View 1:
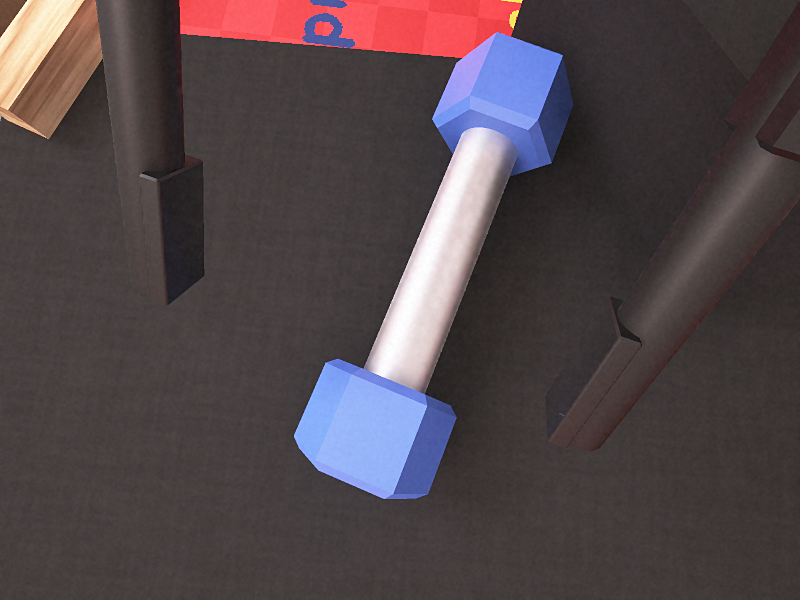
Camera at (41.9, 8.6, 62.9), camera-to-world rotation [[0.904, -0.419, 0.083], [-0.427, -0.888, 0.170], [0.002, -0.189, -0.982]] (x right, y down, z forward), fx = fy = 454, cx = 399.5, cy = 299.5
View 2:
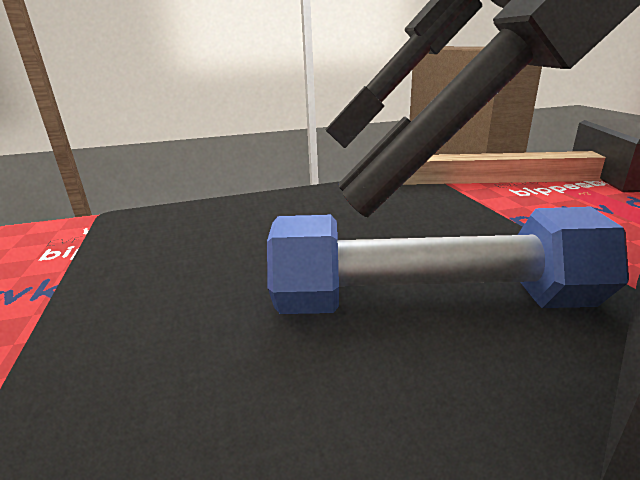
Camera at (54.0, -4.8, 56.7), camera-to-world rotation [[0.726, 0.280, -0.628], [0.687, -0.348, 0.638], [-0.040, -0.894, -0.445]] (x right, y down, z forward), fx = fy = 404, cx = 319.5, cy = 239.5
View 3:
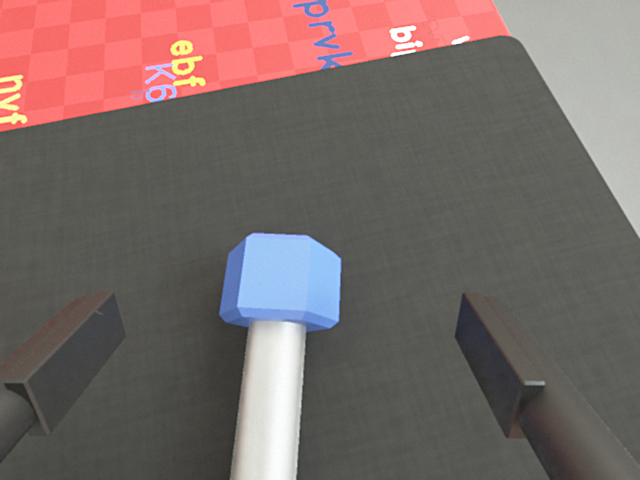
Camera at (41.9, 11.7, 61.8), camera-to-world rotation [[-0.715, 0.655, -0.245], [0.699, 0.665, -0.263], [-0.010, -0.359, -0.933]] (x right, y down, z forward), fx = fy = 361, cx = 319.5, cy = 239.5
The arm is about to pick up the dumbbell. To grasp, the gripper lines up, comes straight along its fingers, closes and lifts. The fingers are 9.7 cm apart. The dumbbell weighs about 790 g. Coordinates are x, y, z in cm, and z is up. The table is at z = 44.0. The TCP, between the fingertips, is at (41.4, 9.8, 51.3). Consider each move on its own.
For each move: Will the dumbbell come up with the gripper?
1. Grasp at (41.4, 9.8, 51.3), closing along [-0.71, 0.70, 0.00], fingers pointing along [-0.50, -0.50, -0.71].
No
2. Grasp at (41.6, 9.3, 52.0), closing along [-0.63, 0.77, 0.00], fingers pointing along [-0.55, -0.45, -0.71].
No
